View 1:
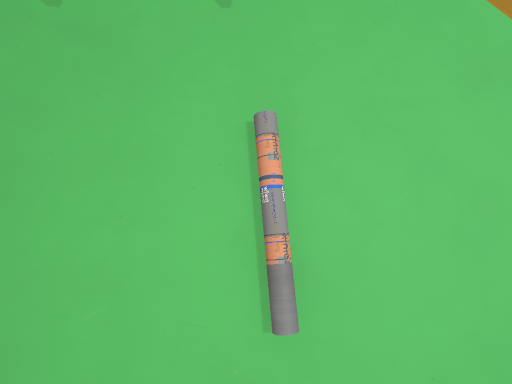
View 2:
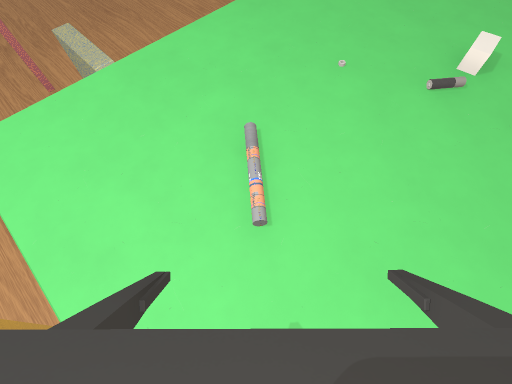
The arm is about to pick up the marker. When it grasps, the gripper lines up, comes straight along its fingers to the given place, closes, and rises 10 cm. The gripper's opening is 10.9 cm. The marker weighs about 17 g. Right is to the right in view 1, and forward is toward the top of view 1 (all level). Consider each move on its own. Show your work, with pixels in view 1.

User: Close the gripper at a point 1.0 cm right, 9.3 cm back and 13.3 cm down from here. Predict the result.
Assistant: Open fingertips: (186, 123) and (342, 124)
Their height above the table: 0.7 cm
Way in: clear.
The fingers overlap it by 1.1 cm from their tips.
Width at the pads: 1.5 cm
Once gripped, the pads press on it about 5° from head-on.
Weight: about 17 g
Center of mass: (274, 216)
The pads can hold that.
Answer: It's held firmly, and lifts cleanly.

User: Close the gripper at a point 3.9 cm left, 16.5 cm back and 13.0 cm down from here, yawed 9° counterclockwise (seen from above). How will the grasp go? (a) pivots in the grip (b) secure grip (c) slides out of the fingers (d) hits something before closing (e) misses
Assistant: Open fingertips: (103, 241) and (273, 215)
Their height above the table: 1.0 cm
Way in: a finger hits the marker at (274, 203).
Answer: d

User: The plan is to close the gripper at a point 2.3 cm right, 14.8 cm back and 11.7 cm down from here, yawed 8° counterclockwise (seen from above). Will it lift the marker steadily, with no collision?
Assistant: Open fingertips: (197, 211) and (376, 186)
Their height above the table: 2.3 cm
Way in: clear.
Between the pads: nothing. They close 0.7 cm short of it.
Answer: No.
